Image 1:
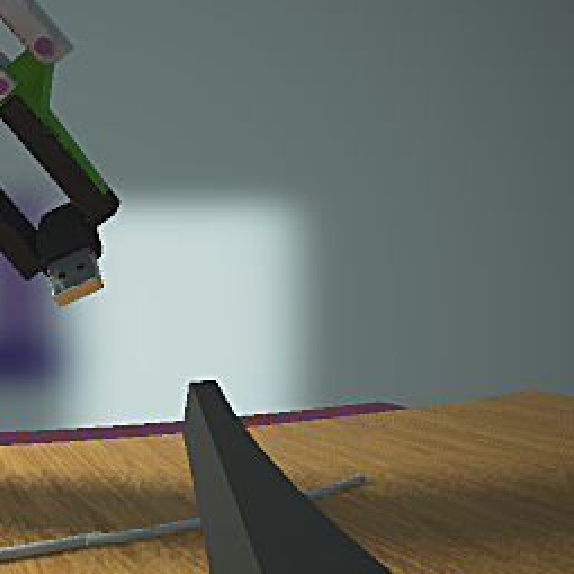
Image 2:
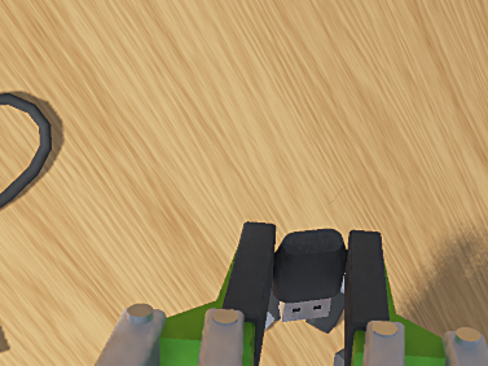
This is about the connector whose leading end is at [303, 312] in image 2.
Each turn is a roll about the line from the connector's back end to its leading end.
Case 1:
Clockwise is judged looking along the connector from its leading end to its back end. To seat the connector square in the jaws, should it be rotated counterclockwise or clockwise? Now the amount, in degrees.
Counterclockwise, 14 degrees
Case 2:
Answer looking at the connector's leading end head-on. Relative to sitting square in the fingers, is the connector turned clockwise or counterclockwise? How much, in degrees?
Clockwise, 14 degrees
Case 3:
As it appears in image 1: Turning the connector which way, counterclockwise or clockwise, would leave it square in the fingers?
Counterclockwise
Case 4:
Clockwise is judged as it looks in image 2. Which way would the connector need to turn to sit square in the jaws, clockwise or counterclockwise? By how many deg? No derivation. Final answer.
Clockwise, 14 degrees
